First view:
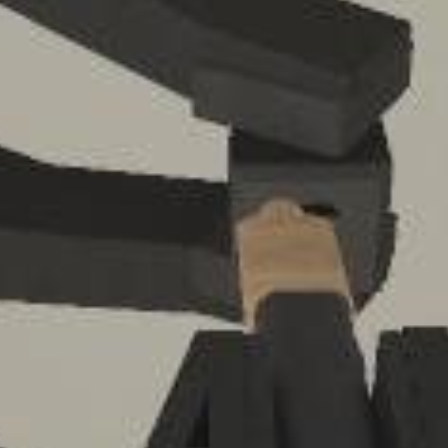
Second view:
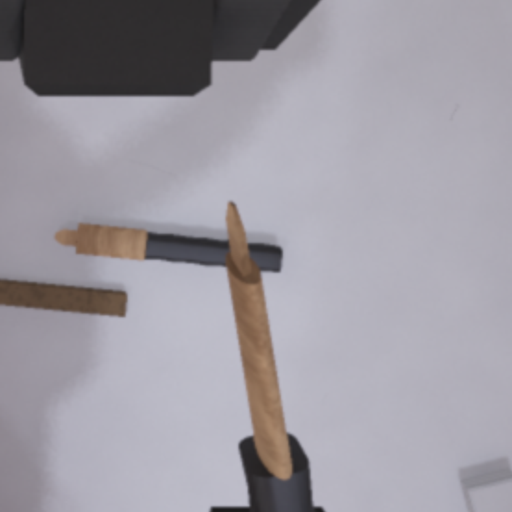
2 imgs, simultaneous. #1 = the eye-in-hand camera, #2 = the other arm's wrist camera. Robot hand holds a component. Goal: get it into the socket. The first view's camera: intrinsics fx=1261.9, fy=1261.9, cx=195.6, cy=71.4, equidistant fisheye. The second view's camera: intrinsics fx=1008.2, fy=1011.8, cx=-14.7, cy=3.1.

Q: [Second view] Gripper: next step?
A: Swing the component's rear end 10° left and 3° closer to the camera, pivoting on its tip. Move the component 9.6 mm left and 3.3 mm farther from the camera. Then slide it straight in.
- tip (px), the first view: (279, 201)
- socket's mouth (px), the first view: (315, 209)
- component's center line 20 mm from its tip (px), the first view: (295, 284)
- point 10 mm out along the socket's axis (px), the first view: (323, 259)
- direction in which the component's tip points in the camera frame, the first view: [-0.01, -0.28, 0.96]
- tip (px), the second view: (232, 203)
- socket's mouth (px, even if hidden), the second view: (142, 81)
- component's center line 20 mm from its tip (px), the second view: (261, 384)
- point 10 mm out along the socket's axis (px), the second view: (140, 172)
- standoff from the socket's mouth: 11.9 mm
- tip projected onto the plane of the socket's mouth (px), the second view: (235, 90)
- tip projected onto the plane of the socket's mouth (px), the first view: (273, 144)

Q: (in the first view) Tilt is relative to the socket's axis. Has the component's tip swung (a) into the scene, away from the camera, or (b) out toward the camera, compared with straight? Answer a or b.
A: a

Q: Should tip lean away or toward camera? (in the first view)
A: toward

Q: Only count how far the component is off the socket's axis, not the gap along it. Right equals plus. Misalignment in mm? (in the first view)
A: -3.8 mm
